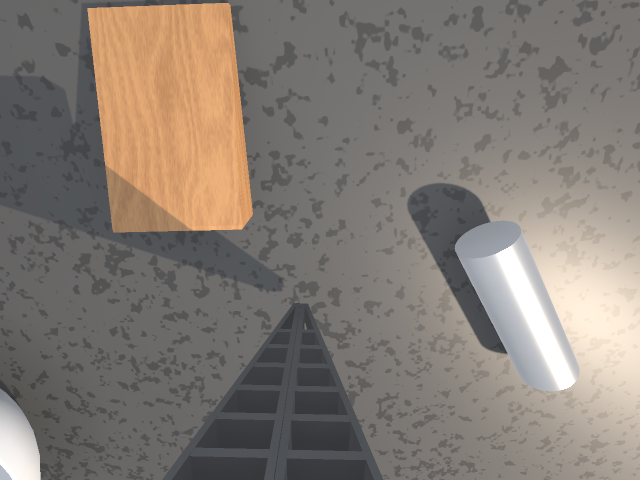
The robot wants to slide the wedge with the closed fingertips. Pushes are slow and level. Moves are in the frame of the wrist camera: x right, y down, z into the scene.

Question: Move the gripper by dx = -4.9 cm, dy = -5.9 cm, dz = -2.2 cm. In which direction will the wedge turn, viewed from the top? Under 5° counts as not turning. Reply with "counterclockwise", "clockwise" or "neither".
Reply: neither
